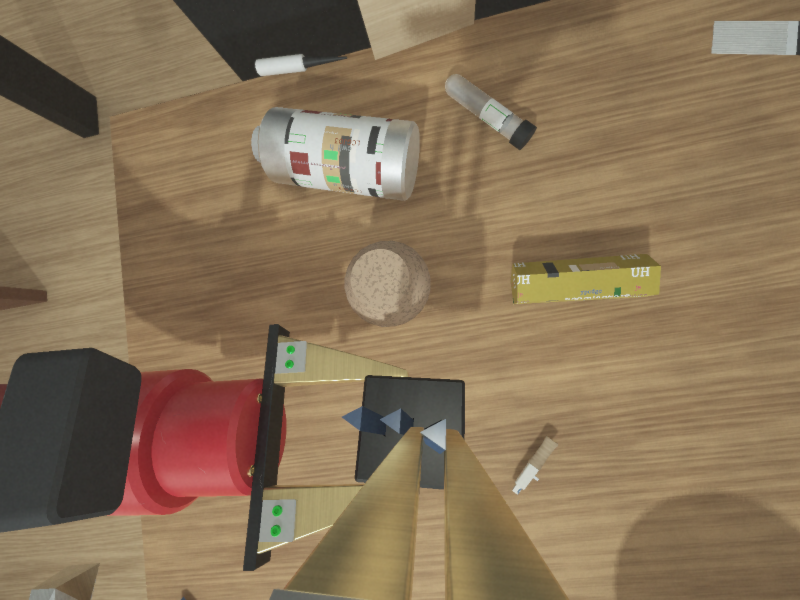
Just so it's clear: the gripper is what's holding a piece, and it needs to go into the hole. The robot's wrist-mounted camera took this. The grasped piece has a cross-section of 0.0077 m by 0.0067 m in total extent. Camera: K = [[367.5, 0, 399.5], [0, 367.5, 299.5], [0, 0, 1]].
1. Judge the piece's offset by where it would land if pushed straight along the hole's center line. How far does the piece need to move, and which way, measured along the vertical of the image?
6 mm toward the top

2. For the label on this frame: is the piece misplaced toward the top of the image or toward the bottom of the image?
Bottom

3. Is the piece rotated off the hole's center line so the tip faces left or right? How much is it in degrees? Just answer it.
1° left

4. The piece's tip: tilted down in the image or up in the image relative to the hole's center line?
Down
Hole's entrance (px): [435, 429]
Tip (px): [435, 444]
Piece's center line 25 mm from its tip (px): [435, 442]
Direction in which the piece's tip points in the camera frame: [0.08, 0.40, 0.91]
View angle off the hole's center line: 2°
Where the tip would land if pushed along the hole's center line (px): [435, 444]
